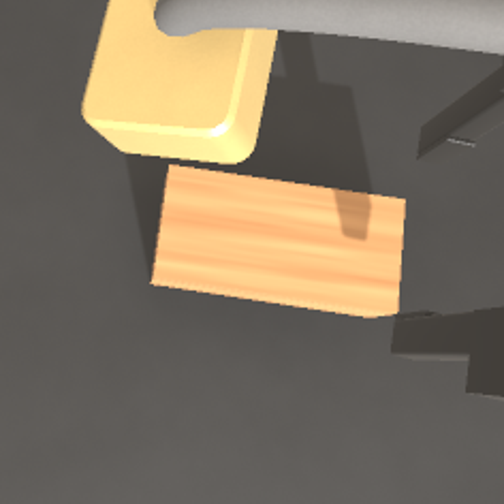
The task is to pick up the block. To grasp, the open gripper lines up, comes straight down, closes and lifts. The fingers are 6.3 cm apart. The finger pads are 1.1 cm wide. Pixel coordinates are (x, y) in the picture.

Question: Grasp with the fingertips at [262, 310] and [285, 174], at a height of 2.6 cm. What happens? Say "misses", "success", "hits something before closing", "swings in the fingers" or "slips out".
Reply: success
